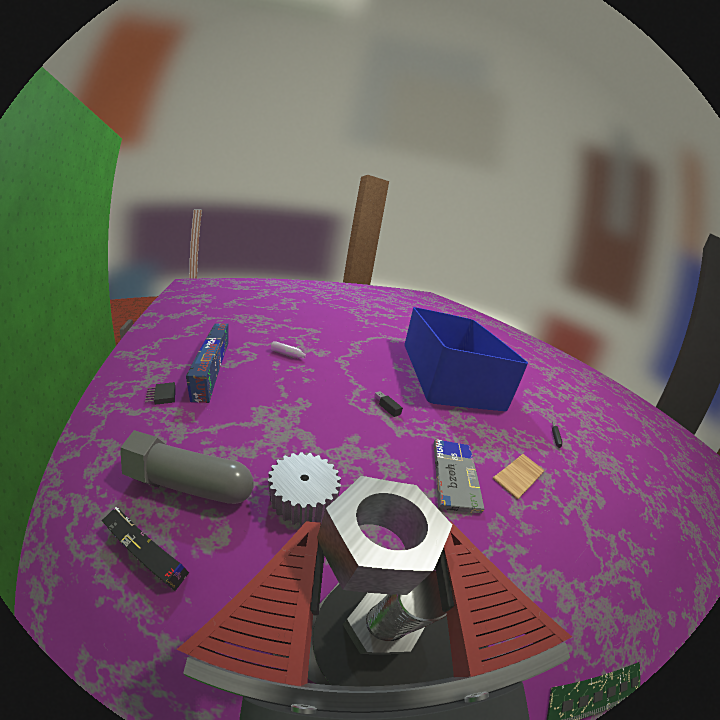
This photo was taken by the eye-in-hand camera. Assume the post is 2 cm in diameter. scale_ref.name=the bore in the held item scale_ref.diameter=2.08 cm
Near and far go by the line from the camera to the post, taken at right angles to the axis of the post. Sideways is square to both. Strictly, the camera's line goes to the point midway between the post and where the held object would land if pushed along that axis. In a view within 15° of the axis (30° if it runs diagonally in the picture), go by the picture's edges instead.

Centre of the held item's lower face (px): (374, 549)
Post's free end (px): (428, 593)
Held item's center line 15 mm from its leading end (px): (390, 523)
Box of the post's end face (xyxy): [400, 569, 455, 619]
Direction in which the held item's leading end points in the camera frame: [-0.26, 0.92, 0.30]
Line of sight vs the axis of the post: 27°
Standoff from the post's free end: 4 mm
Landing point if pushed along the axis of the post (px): (372, 553)
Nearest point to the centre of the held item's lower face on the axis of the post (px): (432, 590)
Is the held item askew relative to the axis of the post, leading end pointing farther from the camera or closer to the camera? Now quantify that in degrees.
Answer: Closer, 7°
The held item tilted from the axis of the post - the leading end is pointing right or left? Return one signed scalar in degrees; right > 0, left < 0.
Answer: -1
